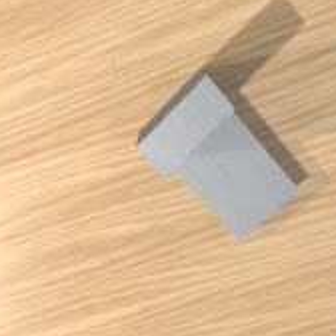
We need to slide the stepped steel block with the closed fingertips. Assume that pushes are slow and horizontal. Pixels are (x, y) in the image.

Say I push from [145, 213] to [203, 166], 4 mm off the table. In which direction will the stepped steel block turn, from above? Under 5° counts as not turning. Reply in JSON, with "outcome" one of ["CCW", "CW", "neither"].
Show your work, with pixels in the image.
In the image, it goes mostly right.
The center of mass is at [202, 143]. Projected to the push's height, it's at [200, 139].
The push's line passes below the center of mass.
Pushing right, below the center of mass, turns it counterclockwise.
Answer: {"outcome": "CCW"}
